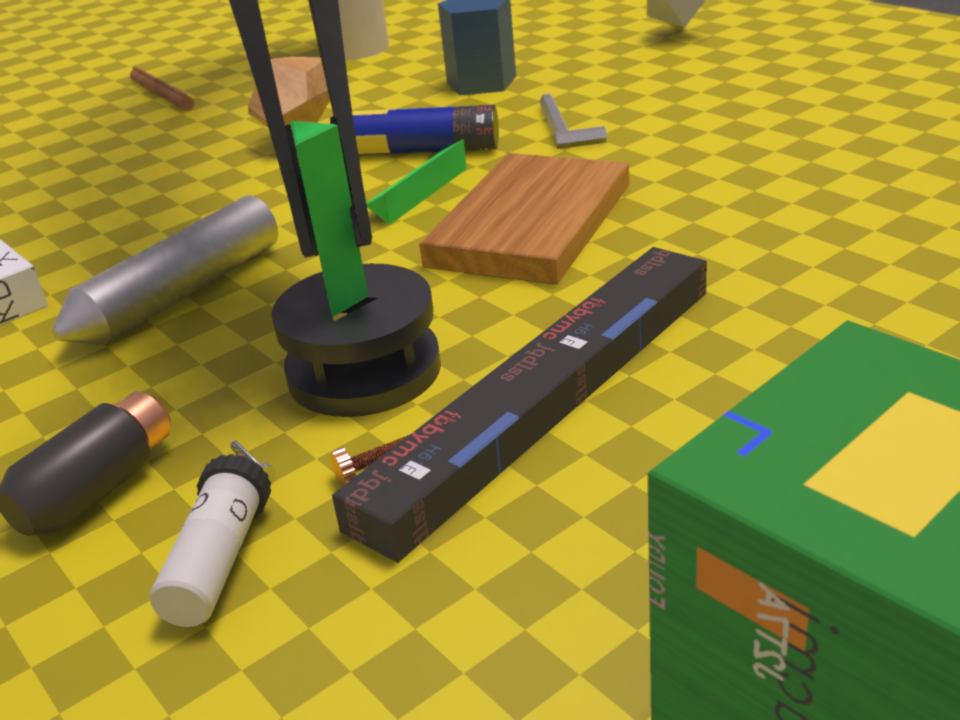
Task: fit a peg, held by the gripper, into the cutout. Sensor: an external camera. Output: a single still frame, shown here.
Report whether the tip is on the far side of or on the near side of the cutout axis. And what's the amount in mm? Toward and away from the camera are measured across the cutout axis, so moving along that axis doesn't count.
0.4 mm to the near side
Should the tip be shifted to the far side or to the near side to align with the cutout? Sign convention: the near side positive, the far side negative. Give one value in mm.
-0.4
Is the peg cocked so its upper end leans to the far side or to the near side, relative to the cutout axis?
near side
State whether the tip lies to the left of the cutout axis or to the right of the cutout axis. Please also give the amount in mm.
1.2 mm left
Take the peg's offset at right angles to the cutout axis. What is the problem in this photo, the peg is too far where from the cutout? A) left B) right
A
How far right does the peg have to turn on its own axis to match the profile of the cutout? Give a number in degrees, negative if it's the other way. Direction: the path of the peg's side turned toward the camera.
0
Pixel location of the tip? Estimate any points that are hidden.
(342,302)
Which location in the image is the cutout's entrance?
(346,304)
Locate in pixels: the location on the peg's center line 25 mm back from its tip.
(329,238)
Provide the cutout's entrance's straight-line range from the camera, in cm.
35.5 cm
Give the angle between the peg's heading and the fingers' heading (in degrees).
37
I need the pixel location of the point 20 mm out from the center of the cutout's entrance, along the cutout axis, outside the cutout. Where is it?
(336,249)
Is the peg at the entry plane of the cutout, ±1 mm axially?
yes
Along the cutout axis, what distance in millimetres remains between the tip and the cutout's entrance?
1.0 mm
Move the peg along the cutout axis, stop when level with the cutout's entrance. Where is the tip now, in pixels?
(343,305)
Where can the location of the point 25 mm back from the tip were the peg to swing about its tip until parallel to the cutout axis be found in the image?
(329,233)
